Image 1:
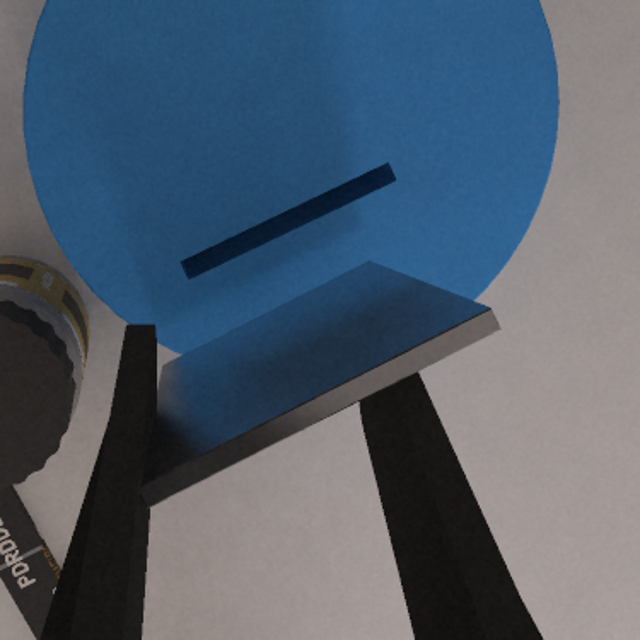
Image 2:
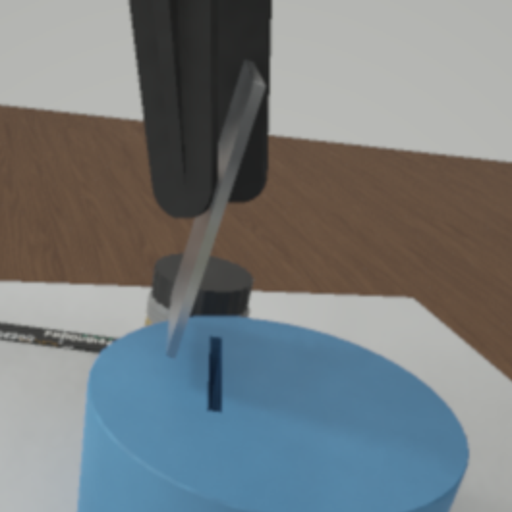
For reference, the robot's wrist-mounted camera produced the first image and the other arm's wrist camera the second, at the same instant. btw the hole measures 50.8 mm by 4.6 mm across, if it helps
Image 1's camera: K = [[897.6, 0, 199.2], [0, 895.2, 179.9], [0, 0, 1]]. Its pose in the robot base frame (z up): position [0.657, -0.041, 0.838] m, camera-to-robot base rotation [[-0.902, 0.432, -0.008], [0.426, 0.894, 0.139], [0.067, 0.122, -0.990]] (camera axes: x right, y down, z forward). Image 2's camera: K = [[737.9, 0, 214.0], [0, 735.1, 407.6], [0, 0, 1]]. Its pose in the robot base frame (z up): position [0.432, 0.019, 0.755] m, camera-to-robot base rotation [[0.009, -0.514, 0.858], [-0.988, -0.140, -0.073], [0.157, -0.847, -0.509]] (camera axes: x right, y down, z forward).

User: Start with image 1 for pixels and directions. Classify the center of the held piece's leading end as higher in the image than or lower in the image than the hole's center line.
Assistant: Lower
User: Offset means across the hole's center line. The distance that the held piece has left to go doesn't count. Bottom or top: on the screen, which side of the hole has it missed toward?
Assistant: bottom
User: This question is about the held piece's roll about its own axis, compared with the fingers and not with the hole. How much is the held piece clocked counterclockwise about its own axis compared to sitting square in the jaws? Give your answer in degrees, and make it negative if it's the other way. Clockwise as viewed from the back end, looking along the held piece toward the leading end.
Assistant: 26.9
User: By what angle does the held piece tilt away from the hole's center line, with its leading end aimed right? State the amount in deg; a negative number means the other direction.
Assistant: 3.8
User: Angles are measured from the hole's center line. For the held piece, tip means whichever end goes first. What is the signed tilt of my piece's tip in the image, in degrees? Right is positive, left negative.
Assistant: 3.8°
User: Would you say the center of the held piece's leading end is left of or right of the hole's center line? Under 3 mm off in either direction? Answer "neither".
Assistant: Left
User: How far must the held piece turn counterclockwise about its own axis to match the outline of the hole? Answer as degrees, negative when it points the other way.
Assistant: -1.3
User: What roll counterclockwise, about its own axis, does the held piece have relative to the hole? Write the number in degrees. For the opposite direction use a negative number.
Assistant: 1.3
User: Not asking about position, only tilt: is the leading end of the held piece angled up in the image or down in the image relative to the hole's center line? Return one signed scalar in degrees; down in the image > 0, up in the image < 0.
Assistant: 7.9
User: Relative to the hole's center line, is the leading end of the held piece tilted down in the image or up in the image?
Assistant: Down
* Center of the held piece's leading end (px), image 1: (269, 318)
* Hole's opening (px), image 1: (288, 221)
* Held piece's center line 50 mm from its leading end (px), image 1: (293, 362)
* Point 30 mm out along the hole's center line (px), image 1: (315, 247)
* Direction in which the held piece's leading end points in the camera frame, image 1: [0.00, 0.02, 1.00]
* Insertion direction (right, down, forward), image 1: [-0.07, -0.12, 0.99]
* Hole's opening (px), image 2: (215, 370)
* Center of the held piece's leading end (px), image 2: (173, 323)
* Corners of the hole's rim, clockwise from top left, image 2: (209, 335), (222, 337), (222, 412), (207, 410)
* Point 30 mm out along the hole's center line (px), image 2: (231, 284)
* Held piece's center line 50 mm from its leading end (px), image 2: (220, 176)
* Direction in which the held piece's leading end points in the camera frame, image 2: [-0.31, 0.82, 0.49]
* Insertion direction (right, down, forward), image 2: [-0.16, 0.85, 0.51]
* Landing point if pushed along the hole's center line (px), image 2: (170, 345)
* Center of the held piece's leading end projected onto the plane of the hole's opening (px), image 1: (263, 308)
